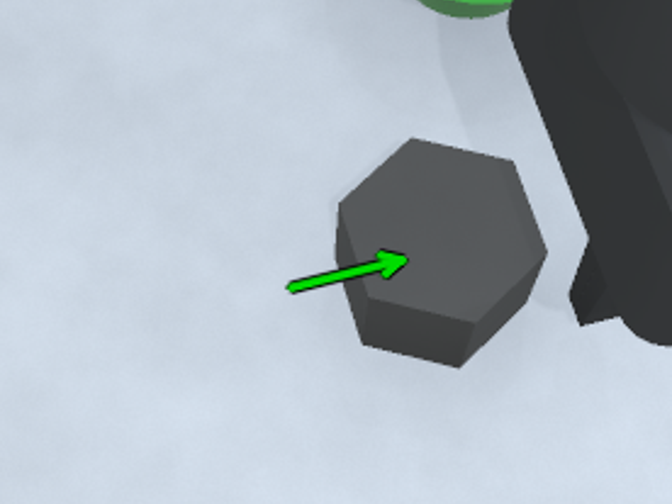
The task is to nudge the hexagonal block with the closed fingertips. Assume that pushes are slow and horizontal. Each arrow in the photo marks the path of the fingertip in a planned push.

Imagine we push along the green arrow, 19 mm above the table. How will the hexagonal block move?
It slides along with almost no turn.
